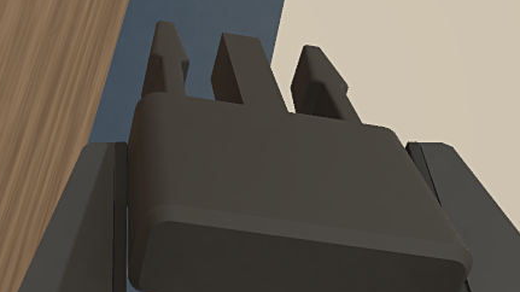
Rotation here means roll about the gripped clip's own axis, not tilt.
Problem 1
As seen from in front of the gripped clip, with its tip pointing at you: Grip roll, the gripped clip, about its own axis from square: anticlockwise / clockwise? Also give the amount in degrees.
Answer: anticlockwise, 10°
